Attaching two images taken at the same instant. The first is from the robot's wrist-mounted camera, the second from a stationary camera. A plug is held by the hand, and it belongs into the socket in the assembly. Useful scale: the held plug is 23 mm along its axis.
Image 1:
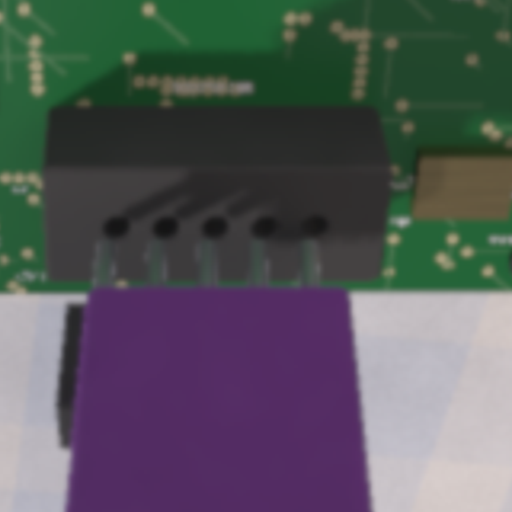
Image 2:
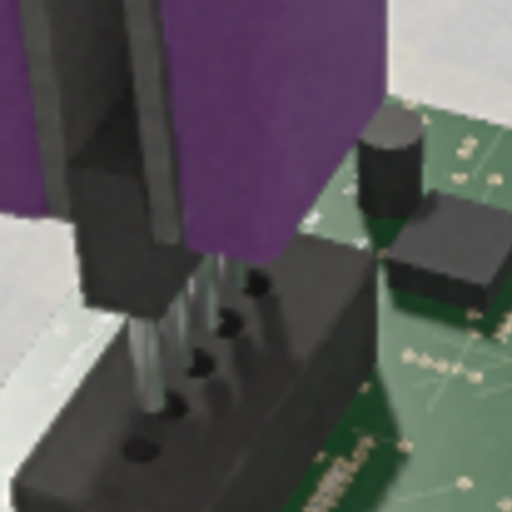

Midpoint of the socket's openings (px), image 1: (216, 228)
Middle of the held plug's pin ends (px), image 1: (207, 246)
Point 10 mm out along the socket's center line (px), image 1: (221, 292)
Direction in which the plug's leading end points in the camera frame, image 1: [0.00, -0.65, 0.76]
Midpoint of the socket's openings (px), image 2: (198, 363)
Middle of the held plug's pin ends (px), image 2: (207, 323)
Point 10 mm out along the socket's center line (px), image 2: (194, 265)
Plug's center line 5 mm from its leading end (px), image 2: (201, 271)
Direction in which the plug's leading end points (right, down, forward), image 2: [0.12, 0.81, 0.57]
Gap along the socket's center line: 0.003 m
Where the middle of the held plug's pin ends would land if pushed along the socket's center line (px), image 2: (208, 355)
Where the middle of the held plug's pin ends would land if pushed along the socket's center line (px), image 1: (205, 225)

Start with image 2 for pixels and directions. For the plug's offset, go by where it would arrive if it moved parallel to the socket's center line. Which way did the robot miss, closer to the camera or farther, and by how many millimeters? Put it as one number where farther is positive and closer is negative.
+1 mm

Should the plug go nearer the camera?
Yes

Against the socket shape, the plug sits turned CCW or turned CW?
CCW

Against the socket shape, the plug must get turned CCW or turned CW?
CW

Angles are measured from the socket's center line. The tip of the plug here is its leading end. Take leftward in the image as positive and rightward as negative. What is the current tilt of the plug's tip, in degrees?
-4°

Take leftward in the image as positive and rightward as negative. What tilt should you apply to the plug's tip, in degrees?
4°

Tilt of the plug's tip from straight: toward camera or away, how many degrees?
Toward, 4°
